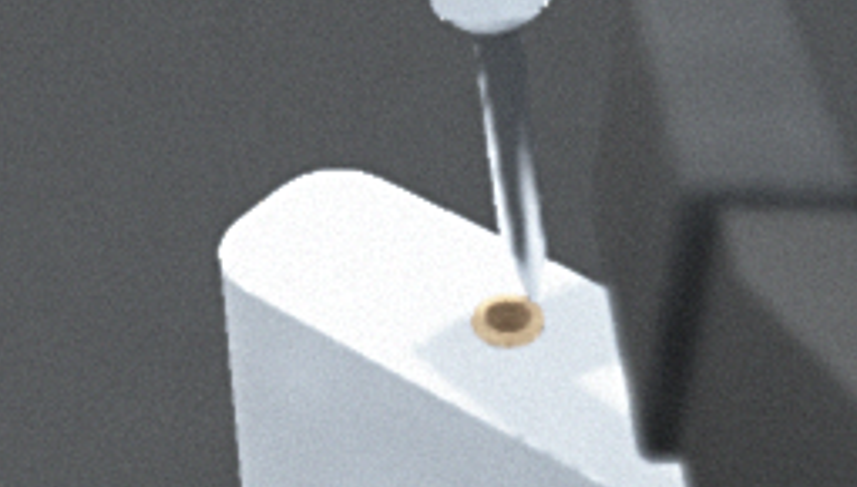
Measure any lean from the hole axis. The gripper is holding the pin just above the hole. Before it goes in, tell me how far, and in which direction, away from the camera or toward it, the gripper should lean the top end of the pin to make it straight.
8.6 degrees, toward the camera
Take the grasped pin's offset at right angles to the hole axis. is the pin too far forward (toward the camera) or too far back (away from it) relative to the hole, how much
too far forward, 2.7 mm
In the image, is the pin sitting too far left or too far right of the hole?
Right
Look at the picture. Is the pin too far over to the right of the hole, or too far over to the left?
right
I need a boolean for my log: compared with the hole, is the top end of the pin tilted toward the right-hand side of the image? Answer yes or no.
no
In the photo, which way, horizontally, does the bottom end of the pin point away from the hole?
Right
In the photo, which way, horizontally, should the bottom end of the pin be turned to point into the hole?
Left
